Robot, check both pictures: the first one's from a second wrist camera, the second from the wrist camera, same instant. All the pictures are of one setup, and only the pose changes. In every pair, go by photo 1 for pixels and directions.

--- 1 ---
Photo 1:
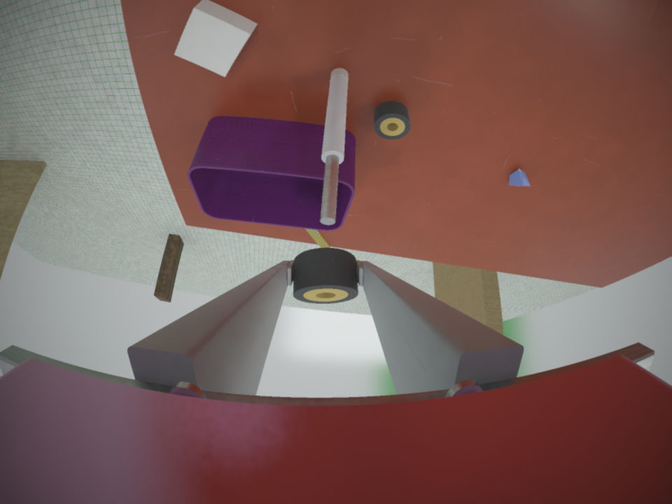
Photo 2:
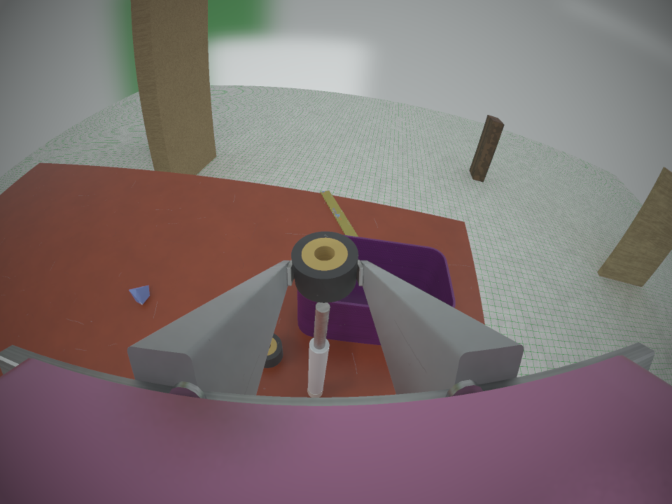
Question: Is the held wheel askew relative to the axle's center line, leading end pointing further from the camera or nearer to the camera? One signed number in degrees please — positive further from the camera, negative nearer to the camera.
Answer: +1.3
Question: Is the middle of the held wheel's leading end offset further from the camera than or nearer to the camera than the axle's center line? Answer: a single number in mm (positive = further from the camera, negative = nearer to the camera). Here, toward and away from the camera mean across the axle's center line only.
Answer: +2.2
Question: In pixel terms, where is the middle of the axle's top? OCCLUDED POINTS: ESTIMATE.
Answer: [327, 221]

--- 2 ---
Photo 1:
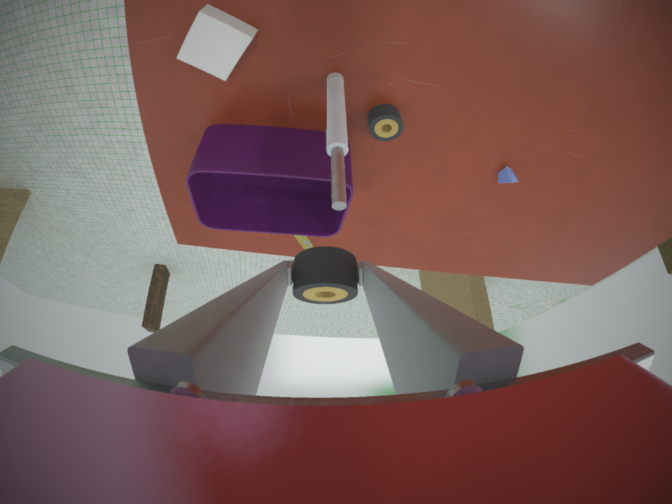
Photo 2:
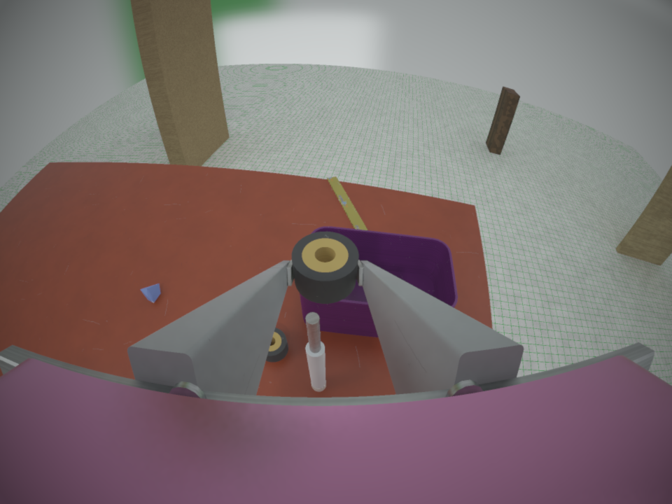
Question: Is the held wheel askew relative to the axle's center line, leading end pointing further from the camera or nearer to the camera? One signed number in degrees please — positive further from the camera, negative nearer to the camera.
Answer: -1.8
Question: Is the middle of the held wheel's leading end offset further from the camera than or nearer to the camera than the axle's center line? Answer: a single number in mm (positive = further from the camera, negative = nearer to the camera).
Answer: +6.9
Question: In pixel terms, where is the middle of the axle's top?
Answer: [339, 205]
